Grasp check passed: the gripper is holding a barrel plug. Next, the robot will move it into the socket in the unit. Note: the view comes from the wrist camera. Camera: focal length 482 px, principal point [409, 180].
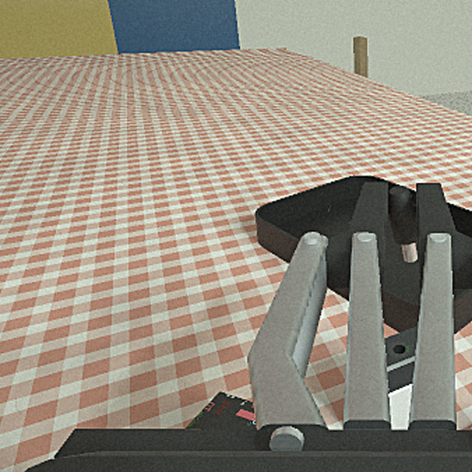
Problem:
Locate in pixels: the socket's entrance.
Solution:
[399, 349]
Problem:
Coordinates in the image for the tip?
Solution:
[411, 259]
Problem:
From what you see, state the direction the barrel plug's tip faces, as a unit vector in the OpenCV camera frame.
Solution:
[0.15, 0.88, 0.45]
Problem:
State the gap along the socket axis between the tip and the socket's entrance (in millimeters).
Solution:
43.0
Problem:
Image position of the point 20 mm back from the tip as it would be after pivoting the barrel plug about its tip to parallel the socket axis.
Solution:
[412, 215]
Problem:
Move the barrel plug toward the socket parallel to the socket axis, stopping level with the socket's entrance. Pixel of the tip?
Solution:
[409, 345]
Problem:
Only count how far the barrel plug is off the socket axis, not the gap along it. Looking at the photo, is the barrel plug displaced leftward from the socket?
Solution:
No
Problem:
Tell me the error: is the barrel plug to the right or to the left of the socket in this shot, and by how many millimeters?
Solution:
To the right, 4.4 millimeters
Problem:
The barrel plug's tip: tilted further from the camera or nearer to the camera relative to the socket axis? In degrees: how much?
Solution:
6 degrees further
